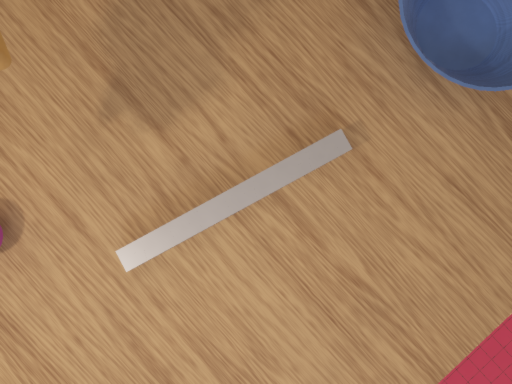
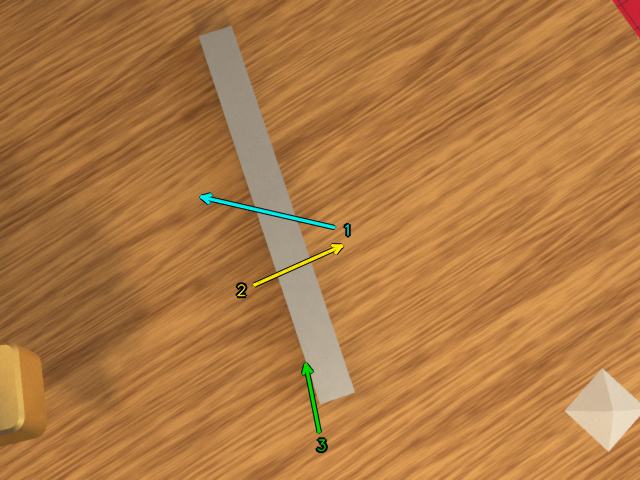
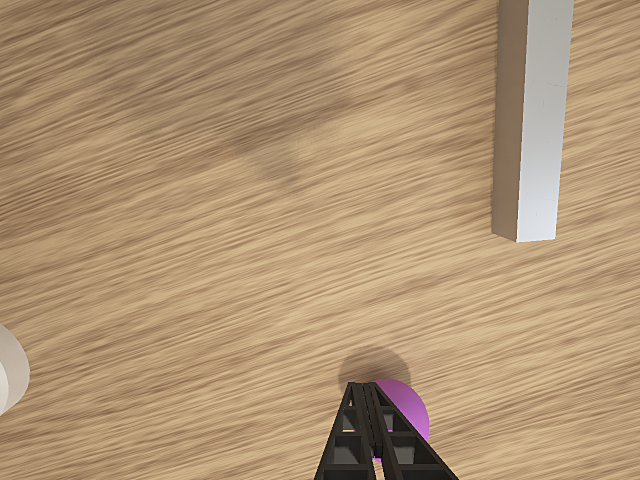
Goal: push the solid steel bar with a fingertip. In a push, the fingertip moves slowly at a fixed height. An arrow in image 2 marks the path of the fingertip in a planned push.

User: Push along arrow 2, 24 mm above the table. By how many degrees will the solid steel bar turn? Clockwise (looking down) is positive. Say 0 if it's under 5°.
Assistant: -23

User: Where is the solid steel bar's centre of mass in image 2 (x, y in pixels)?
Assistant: (275, 212)
